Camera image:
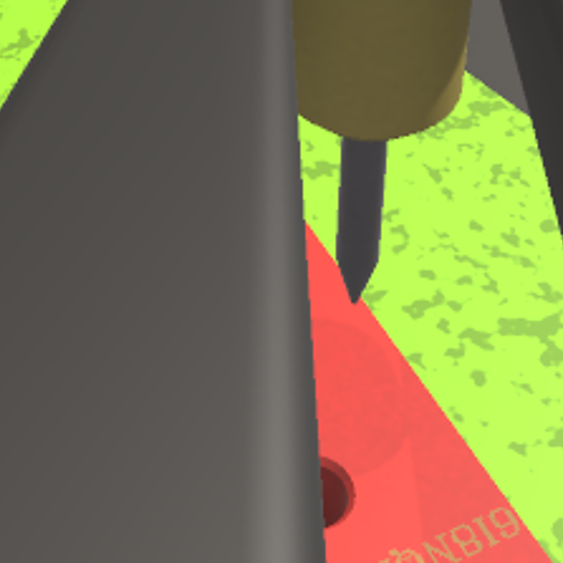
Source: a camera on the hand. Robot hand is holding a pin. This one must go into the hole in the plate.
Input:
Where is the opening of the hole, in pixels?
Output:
(311, 492)
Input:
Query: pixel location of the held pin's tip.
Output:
(354, 302)
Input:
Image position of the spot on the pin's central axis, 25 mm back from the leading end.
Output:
(373, 8)
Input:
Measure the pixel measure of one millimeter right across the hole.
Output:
14.0
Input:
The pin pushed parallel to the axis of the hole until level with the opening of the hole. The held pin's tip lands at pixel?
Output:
(344, 442)
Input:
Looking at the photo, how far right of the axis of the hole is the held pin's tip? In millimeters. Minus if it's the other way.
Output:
+2.2
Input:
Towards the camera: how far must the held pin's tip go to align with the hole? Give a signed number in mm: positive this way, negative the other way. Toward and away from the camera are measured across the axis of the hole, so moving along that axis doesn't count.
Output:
+4.4
